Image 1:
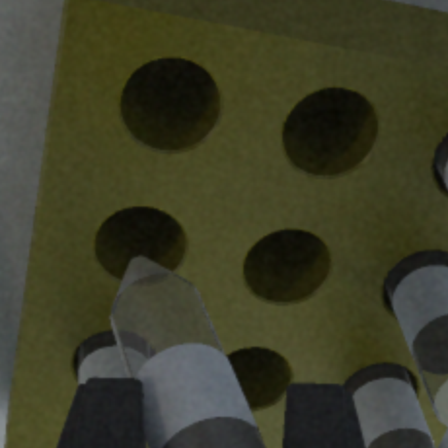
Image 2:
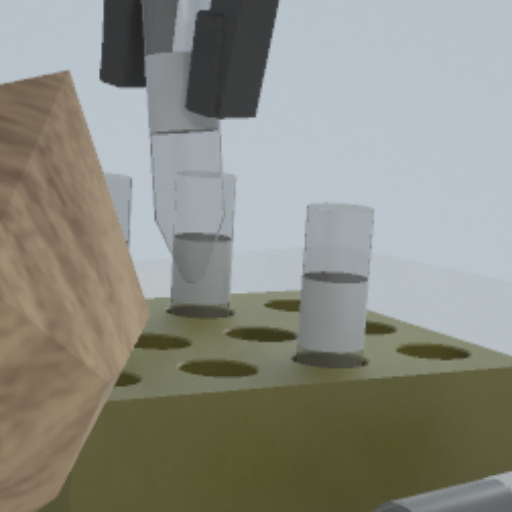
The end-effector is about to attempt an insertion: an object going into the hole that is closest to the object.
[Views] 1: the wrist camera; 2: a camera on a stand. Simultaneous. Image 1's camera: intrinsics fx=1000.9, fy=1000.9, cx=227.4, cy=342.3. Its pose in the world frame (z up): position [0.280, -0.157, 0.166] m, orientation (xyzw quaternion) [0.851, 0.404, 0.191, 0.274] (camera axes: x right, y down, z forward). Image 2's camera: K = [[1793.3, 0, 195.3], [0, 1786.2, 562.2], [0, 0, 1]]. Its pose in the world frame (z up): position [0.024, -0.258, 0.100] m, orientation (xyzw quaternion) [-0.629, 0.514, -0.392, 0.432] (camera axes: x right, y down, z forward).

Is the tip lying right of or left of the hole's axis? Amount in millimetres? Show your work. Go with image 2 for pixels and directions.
Tip at [193, 281], hole at [218, 367]
Gap along the axis ≈ 17.1 mm
Pushed straight in, it lands at [188, 373]
Its miss has a component of 29.1 px left
Scale that way ≈ 5.35 px/mm
Offset = 29.1 / 5.35 = 5.4 mm
Answer: 5.4 mm left

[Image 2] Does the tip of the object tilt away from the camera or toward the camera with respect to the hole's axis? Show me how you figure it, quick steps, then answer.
If it were straight, the object would be seen about 80° from end-on
It's seen about 88° from end-on
Its back end leans 88 - 80 = 8° away from the camera, so its tip points toward the camera
Answer: Toward

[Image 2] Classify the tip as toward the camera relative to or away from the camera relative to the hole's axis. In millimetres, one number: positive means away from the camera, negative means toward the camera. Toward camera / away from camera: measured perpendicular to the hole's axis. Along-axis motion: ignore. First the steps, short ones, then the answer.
Image 2: tip at [193, 281], hole at [218, 367]
Image 1: tip at [139, 265], hole at [140, 247]
Let g be the gap along the axis, d the offset away from image 2's camera, and s the offset to the right in image 2
s ≈ -5.4 mm
In image 2 it looks 15.4 mm out along the axis: 0.98 g + 0.21 d = 15.4
In image 1 it looks -0.4 mm across the axis (right is positive): 0.71 d - 0.7 s = -0.4
Solving: g = 17.0 mm, d = -5.9 mm
Answer: -5.9
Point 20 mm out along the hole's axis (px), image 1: [145, 321]
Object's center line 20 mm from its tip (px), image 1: [170, 350]
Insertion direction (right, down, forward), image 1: [-0.10, -0.62, 0.78]
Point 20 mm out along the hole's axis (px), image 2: [224, 262]
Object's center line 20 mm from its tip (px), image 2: [187, 169]
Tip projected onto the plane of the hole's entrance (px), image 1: [135, 205]
